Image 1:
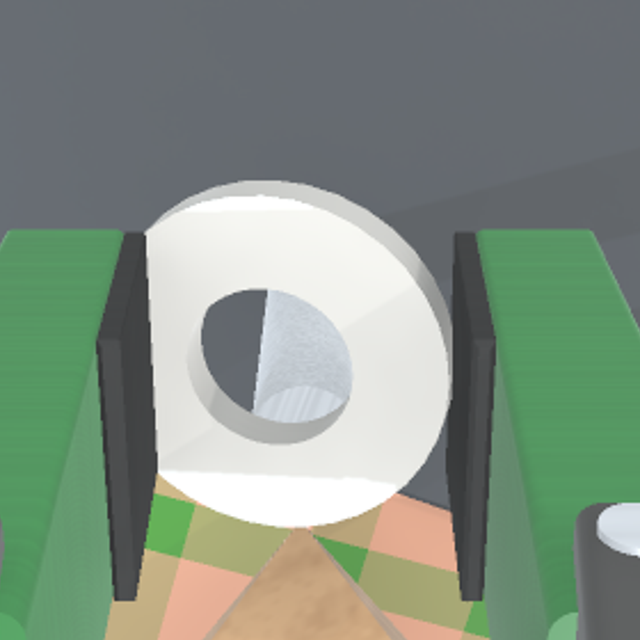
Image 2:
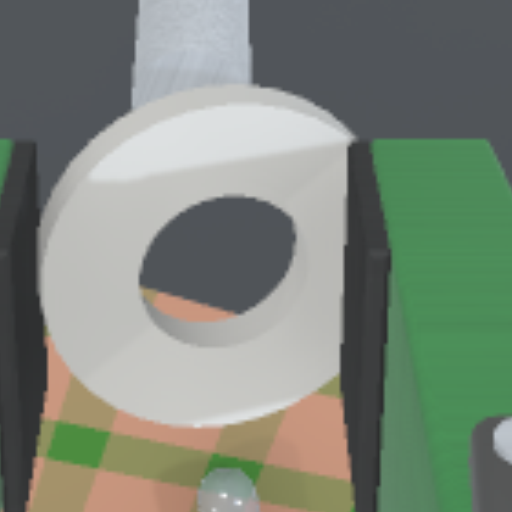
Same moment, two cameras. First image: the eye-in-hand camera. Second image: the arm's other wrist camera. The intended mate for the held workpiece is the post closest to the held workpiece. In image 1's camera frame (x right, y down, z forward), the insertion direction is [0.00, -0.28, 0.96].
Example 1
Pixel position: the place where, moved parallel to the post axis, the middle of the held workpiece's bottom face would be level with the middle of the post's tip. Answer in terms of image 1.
(283, 326)

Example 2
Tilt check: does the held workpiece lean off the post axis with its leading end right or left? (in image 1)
Right

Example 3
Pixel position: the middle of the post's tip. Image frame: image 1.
(304, 438)

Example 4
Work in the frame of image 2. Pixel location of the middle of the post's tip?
(191, 101)

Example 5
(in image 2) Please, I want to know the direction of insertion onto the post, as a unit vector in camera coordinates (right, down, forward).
[0.00, -0.62, 0.79]

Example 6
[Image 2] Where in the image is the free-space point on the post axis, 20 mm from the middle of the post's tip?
(187, 251)

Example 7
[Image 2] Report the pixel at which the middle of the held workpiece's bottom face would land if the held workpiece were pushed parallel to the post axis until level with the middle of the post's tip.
(213, 203)

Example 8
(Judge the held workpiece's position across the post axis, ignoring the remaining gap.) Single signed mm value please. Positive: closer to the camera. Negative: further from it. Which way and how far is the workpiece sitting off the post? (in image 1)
10

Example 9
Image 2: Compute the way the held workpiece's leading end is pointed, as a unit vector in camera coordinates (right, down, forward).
[-0.23, -0.48, 0.85]

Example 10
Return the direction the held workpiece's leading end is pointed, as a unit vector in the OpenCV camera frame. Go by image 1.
[0.23, -0.41, 0.88]

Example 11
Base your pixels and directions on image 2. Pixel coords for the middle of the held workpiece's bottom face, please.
(213, 249)

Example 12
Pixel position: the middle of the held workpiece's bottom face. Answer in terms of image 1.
(281, 347)

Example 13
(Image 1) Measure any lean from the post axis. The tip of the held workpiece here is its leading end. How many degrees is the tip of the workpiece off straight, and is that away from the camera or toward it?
9.1°, toward the camera

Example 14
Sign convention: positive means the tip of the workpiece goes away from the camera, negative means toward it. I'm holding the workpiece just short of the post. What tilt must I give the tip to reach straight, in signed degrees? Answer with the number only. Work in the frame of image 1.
9.1

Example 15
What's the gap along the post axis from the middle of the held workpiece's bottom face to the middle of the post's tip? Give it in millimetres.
6 mm

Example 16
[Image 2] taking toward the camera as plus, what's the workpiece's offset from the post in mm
-10 mm

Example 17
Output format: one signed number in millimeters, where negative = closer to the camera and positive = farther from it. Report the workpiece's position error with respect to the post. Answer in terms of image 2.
10
